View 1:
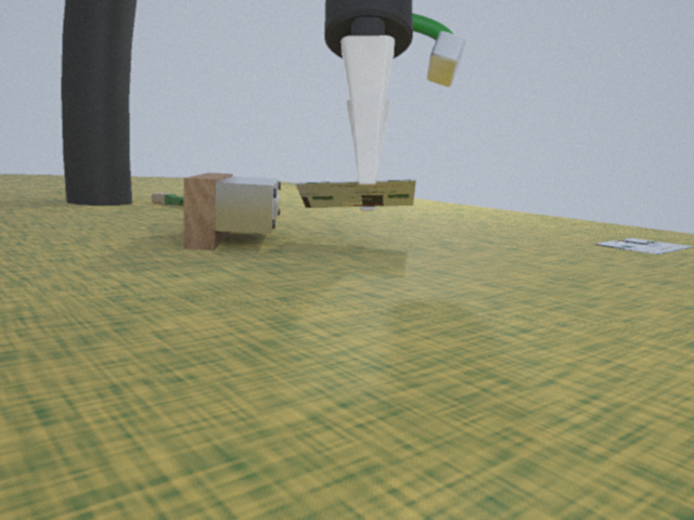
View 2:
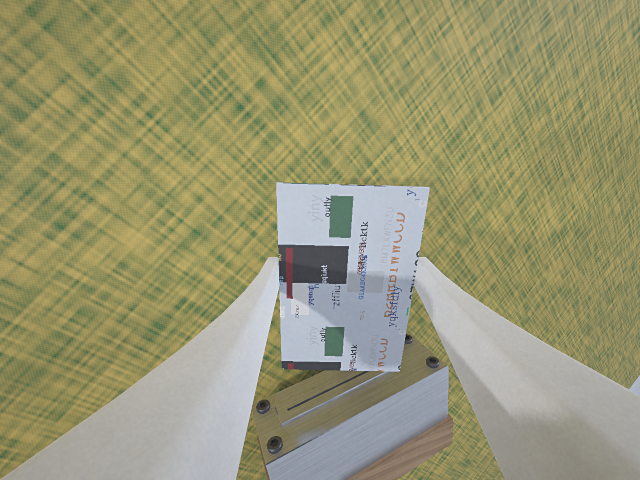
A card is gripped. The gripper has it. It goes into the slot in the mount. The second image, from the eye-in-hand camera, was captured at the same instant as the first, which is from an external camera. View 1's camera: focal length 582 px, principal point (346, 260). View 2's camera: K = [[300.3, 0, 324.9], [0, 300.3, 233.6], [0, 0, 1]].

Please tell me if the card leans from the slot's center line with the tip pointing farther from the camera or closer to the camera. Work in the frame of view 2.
farther
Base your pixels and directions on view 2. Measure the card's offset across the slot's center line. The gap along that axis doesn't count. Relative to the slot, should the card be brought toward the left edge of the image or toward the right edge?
It should be brought toward the left edge.
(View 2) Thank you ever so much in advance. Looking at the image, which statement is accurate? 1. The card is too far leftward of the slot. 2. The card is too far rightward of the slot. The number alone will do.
2
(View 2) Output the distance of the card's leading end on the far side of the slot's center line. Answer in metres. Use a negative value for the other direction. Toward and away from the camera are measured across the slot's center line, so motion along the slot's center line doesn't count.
-0.0074
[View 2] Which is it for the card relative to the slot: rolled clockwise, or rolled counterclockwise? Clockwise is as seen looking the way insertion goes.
clockwise
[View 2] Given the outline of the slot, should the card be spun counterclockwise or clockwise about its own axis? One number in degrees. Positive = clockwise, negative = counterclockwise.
-24
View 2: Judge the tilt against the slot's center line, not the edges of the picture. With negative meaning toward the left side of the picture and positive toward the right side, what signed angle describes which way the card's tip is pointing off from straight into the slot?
-9°
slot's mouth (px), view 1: (277, 205)
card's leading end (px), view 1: (300, 196)
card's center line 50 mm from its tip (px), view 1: (366, 194)
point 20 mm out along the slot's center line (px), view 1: (304, 206)
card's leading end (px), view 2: (340, 370)
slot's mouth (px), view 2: (338, 385)
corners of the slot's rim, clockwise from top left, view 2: (289, 407), (381, 363), (382, 364), (290, 410)
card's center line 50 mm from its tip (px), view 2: (347, 274)
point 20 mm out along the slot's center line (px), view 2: (333, 353)
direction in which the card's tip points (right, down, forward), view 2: [-0.03, 0.93, 0.37]
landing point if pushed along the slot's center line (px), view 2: (344, 396)
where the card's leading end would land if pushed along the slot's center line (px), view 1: (278, 195)
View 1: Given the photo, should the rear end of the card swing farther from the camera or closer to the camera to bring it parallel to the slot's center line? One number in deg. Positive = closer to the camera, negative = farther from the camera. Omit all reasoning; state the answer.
-8
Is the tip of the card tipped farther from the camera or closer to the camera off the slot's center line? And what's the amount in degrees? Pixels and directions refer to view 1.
farther, 8°
